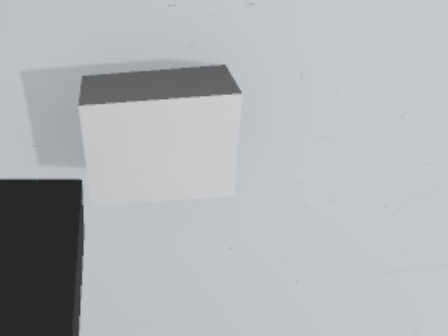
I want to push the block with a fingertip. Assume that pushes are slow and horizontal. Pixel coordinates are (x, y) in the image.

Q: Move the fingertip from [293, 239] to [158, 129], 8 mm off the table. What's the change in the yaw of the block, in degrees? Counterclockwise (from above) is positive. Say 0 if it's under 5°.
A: 16
